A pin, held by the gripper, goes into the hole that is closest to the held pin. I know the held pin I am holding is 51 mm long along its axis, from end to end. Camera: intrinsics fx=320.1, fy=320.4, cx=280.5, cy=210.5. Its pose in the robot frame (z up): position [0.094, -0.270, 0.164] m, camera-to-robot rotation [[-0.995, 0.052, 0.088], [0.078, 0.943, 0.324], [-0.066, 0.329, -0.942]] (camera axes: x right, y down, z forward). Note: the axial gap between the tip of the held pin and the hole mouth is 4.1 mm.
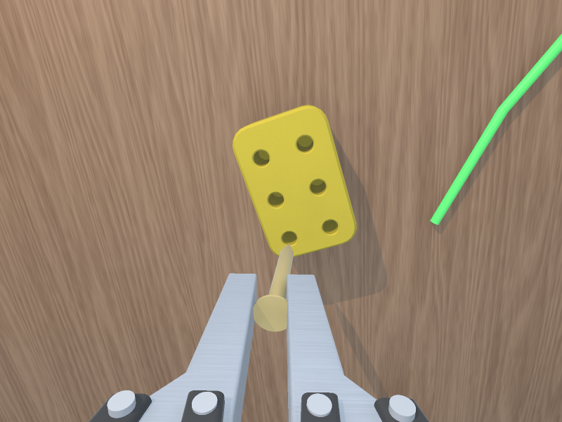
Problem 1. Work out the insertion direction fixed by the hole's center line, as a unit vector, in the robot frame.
[0.00, 0.00, -1.00]
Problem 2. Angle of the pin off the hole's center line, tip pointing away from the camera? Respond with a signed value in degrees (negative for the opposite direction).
0
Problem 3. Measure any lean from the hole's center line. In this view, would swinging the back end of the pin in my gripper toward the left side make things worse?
Yes
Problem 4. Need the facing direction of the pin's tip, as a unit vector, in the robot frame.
[-0.06, 0.00, -1.00]
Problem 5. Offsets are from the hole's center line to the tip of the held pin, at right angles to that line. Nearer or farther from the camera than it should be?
farther
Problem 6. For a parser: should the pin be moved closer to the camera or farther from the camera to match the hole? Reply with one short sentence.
It should be moved closer to the camera.
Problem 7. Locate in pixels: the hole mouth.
(289, 238)
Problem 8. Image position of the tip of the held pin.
(288, 244)
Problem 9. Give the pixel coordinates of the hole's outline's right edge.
(296, 239)
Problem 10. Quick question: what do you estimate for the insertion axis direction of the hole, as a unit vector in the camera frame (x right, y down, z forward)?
[0.07, -0.33, 0.94]
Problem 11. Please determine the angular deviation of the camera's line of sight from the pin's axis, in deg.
26
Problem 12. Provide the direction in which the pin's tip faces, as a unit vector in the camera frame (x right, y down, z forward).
[0.12, -0.33, 0.94]
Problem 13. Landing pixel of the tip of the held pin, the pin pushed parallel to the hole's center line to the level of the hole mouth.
(289, 241)
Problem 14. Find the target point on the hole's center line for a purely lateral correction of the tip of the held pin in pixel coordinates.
(289, 242)
